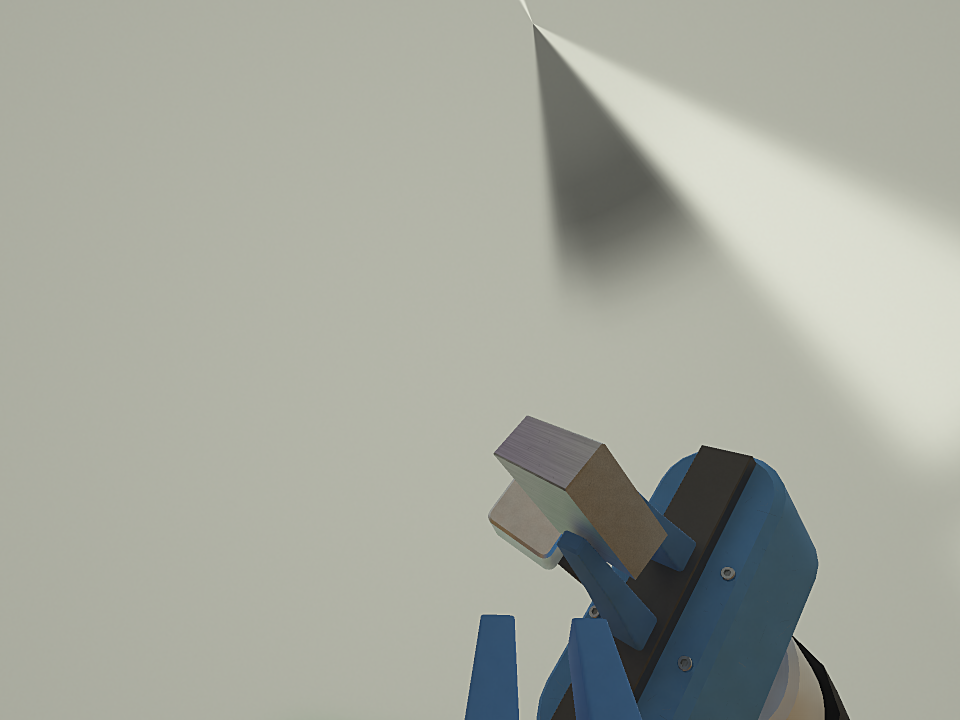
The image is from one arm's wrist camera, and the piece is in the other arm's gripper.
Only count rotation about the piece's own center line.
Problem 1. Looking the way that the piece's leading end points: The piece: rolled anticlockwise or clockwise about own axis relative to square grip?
anticlockwise
